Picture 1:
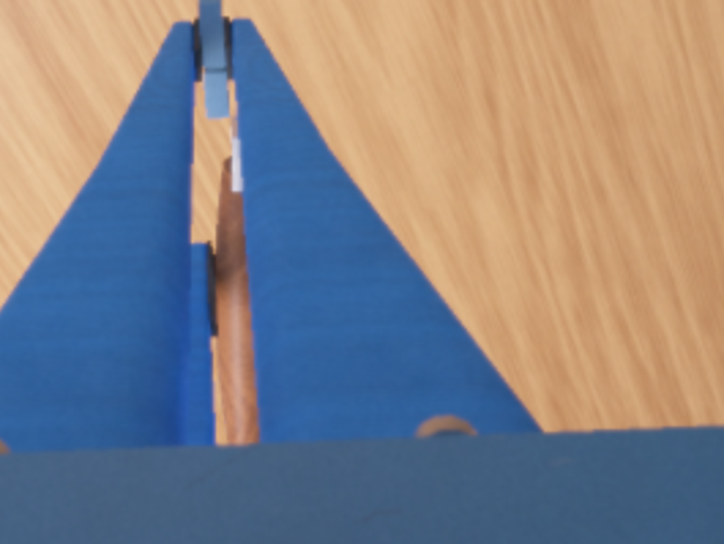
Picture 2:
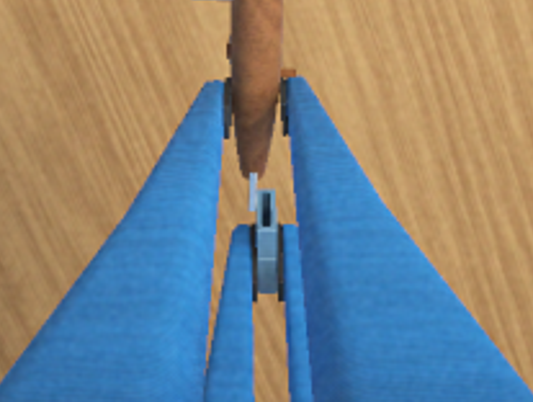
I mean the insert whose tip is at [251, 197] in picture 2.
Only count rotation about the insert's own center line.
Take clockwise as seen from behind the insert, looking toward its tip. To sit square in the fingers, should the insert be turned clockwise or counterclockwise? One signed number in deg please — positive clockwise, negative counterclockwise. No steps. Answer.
0
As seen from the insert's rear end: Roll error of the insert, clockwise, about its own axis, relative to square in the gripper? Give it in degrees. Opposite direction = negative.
0
